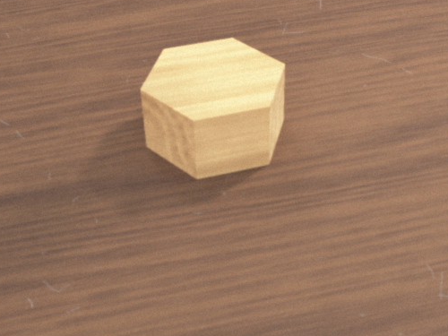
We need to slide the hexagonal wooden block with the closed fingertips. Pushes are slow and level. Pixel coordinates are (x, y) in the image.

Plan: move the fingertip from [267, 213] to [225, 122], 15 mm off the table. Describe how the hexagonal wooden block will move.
It slides along with almost no turn.
